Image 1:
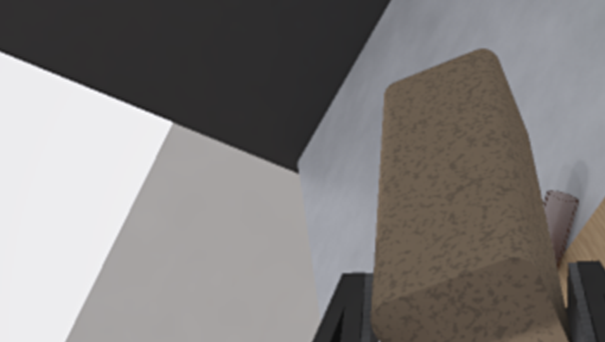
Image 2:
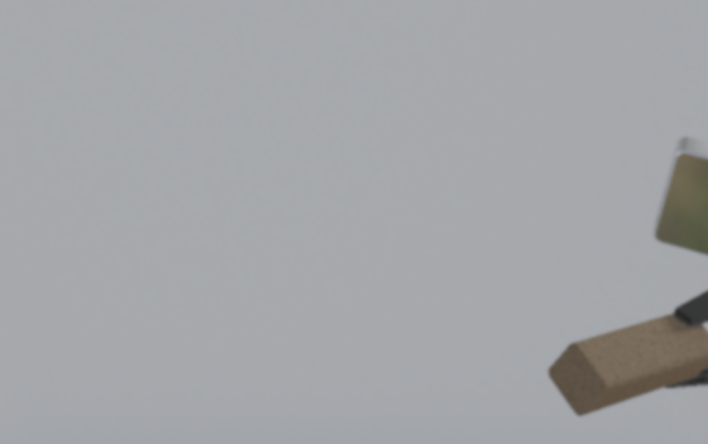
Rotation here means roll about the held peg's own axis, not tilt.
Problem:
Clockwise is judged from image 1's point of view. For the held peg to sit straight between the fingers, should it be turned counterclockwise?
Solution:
no
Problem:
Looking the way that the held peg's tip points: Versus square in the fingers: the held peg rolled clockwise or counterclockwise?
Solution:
counterclockwise
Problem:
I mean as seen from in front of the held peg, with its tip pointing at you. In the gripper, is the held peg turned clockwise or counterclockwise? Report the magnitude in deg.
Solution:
clockwise, 20°
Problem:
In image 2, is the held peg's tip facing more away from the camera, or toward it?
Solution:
toward
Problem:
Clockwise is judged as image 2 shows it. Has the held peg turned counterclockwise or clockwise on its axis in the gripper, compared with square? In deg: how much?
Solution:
clockwise, 20°
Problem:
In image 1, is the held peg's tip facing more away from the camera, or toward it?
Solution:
away
